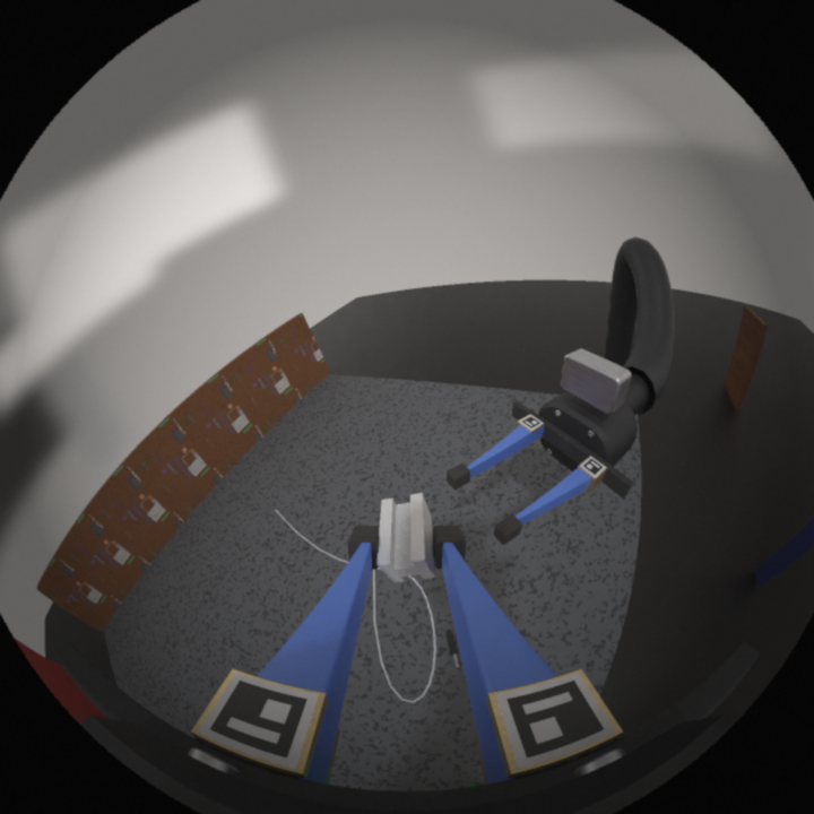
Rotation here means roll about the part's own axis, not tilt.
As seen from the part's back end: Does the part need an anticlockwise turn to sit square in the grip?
No

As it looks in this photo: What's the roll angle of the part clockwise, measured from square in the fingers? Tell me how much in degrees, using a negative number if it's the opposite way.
-16.3

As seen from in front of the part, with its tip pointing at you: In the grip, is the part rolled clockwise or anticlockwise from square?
Clockwise
